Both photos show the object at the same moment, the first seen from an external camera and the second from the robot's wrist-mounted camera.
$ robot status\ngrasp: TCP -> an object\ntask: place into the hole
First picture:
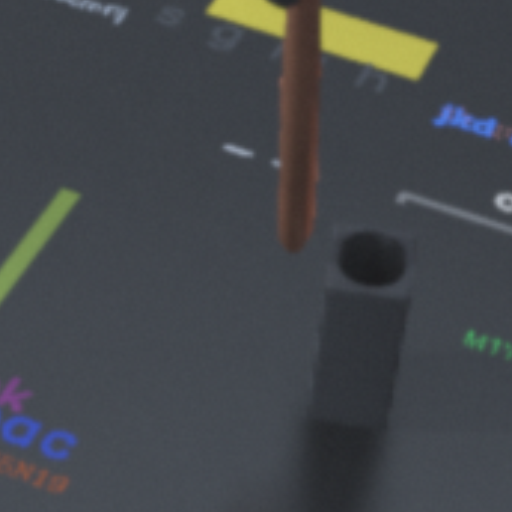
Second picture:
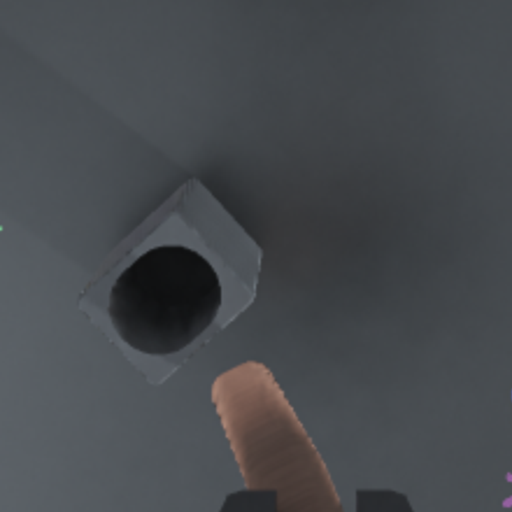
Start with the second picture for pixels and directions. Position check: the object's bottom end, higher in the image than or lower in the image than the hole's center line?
Lower
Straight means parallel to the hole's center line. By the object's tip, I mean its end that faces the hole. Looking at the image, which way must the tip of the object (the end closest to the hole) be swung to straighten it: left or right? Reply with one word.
right
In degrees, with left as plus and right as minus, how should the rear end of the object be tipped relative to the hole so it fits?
+8°
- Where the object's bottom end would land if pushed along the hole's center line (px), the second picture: (240, 380)
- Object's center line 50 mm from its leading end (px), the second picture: (282, 470)
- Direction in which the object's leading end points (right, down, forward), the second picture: [-0.15, -0.28, 0.95]
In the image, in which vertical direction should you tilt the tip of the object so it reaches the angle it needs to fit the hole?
Up
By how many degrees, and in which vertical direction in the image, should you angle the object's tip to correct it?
2° up
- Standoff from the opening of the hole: 0.9 mm
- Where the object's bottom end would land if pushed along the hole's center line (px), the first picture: (295, 246)
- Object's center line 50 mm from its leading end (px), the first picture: (301, 69)
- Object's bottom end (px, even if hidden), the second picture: (239, 381)
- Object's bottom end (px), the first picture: (295, 243)
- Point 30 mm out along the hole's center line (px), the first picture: (391, 145)
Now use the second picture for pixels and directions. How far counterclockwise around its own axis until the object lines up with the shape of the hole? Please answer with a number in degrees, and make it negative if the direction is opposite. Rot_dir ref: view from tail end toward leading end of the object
16
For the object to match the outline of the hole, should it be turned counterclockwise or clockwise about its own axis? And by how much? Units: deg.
Counterclockwise, 16°
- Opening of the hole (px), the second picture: (164, 300)
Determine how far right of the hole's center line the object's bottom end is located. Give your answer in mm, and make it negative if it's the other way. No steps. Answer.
10.8
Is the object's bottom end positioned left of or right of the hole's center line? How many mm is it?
Right, 10.8 mm
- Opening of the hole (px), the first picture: (372, 258)
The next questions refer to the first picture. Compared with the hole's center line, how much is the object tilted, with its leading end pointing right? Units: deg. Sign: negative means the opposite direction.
4
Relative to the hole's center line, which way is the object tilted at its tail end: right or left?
Left
